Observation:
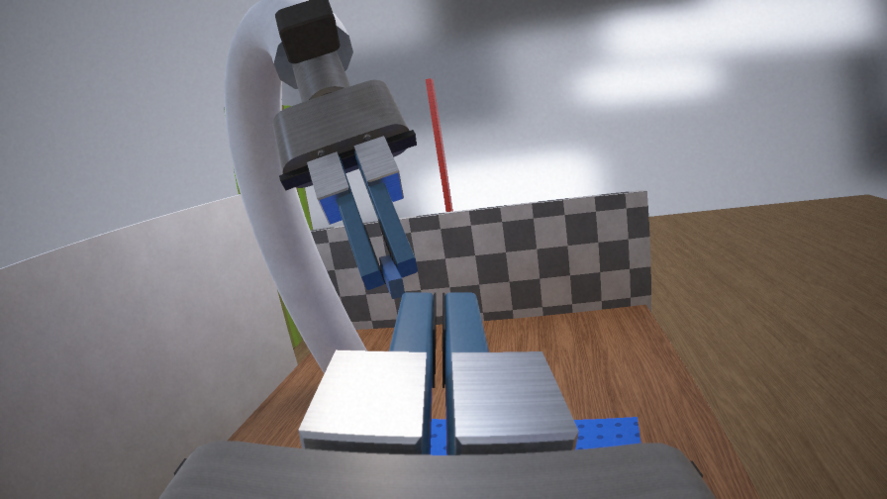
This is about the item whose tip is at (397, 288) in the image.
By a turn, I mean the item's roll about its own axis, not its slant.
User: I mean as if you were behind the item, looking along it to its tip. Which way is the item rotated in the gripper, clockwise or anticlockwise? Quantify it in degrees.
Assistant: Anticlockwise, 8.7°
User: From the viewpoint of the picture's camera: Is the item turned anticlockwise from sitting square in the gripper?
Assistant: No
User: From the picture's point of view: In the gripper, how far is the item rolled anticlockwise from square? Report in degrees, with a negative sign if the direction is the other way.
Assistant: -8.7
